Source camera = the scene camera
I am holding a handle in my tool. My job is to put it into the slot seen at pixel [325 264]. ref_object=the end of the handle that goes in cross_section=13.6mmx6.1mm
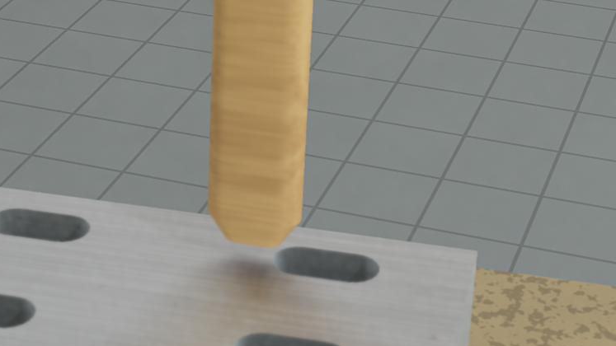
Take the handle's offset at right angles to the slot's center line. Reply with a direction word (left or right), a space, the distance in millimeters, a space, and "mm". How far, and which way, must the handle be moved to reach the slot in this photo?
right 10 mm

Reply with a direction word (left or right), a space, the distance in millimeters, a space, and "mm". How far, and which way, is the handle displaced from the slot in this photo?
left 10 mm

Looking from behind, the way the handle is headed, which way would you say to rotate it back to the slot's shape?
Counterclockwise.

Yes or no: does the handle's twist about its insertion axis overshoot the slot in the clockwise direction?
Yes

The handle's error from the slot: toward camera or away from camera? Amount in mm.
Away from camera, 2 mm.

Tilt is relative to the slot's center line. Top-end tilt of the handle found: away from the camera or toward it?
The top end is tilted 6° away from the camera.

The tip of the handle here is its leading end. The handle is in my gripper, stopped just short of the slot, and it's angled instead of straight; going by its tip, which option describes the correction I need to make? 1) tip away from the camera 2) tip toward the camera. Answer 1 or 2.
1
